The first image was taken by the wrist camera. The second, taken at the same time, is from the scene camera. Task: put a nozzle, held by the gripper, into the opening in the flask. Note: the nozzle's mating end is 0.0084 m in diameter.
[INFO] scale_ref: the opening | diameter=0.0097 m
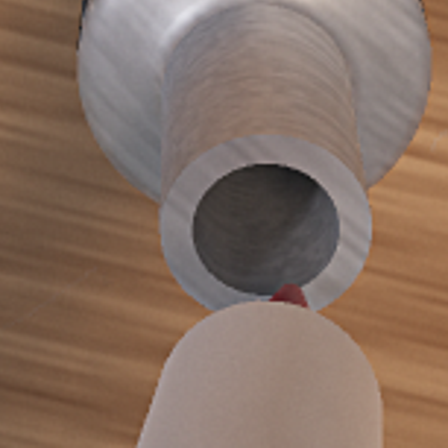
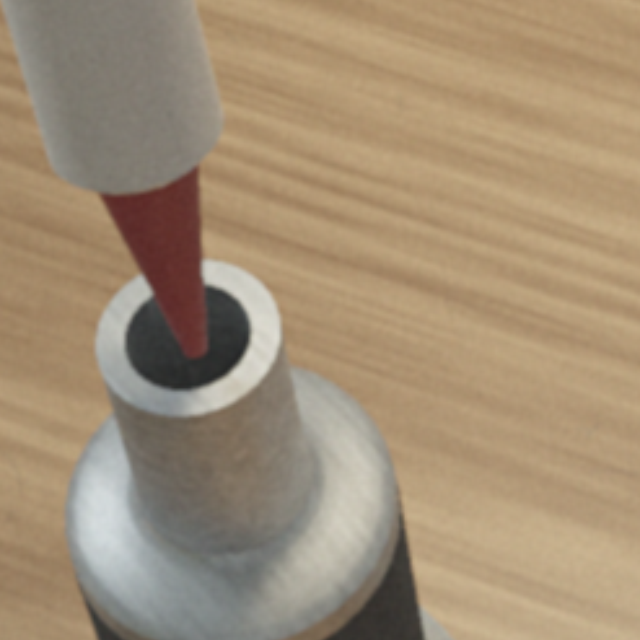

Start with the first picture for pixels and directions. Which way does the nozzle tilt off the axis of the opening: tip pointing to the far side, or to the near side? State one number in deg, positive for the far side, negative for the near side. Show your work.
If it were straight, the nozzle would be seen about 31° from end-on
It's seen about 18° from end-on
Its tail end leans 31 - 18 = 13° to the near side, so its tip points to the far side
Final answer: 13
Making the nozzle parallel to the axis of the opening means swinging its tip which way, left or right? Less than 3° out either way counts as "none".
Left
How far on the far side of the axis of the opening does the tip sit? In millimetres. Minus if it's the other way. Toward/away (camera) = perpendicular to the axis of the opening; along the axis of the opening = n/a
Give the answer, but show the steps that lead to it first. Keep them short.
The first picture: tip at (290, 296), opening at (266, 230)
The second picture: tip at (195, 349), opening at (187, 336)
Let g be the gap along the axis, d the offset away from the first picture's camera, and s the offset to the right in the first picture
s ≈ 1.3 mm
In the first picture it looks 4.2 mm out along the axis: 0.49 g + 0.87 d - 0.01 s = 4.2
In the second picture it looks -1.1 mm out along the axis: 0.56 g - 0.79 d - 0.23 s = -1.1
Solving: g = 3.0 mm, d = 3.1 mm
Final answer: 3.1
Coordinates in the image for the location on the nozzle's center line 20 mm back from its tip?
(269, 408)
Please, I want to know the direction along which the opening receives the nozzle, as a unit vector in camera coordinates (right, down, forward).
[0.00, -0.29, 0.96]
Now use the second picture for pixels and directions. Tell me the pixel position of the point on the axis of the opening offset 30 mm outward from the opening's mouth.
(125, 92)
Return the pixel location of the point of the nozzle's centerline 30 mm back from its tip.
(106, 28)
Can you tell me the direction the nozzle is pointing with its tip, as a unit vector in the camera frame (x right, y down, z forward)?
[0.16, 0.79, 0.59]
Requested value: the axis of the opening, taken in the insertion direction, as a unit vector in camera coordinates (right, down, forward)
[0.08, 0.63, 0.77]
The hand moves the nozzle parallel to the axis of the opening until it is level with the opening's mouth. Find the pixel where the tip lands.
(201, 372)
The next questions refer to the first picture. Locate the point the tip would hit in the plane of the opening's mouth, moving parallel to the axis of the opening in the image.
(288, 271)
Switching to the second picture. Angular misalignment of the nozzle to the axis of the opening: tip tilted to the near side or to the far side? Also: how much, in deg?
Near side, 15°
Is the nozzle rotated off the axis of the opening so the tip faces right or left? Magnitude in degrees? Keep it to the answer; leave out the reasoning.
Right, 1°
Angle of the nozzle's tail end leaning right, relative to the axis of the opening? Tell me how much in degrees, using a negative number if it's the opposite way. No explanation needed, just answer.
-1
